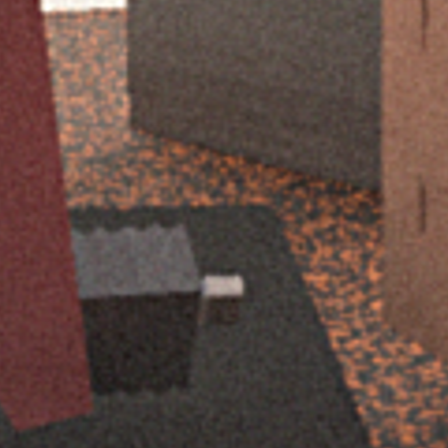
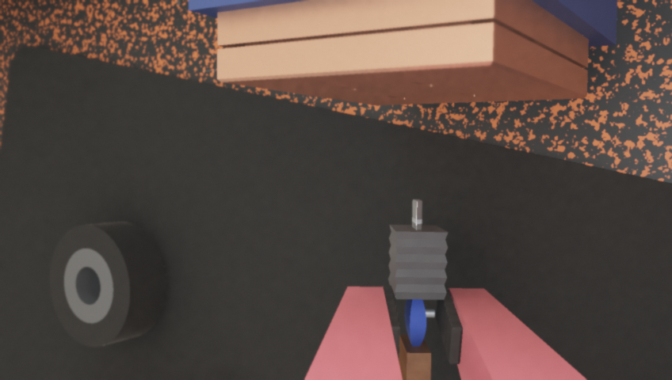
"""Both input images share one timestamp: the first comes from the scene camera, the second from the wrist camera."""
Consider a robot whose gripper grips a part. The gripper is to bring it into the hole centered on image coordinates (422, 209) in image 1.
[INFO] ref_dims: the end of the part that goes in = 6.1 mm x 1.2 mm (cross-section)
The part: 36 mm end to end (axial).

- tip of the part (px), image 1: (238, 304)
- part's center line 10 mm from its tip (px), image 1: (135, 311)
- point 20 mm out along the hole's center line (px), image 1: (217, 222)
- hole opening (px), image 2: (399, 97)
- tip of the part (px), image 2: (417, 200)
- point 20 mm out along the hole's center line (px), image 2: (397, 212)
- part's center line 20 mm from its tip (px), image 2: (415, 307)
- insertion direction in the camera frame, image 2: [0.01, -1.00, -0.04]
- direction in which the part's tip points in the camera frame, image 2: [0.02, -1.00, -0.04]
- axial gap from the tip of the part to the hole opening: 18.1 mm
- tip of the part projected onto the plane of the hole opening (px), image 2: (419, 101)
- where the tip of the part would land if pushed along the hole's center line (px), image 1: (422, 291)
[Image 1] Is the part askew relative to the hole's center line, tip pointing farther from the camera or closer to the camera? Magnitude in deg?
0 deg
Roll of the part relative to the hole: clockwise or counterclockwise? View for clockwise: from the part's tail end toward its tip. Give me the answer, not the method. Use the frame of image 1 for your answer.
clockwise
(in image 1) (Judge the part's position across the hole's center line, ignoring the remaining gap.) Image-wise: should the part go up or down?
Up
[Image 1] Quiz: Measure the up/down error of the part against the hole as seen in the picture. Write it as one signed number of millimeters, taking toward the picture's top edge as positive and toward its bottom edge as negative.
-7.8 mm
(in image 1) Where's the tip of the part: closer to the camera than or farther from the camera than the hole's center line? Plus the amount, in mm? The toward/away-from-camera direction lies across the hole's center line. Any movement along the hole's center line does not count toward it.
1.3 mm farther
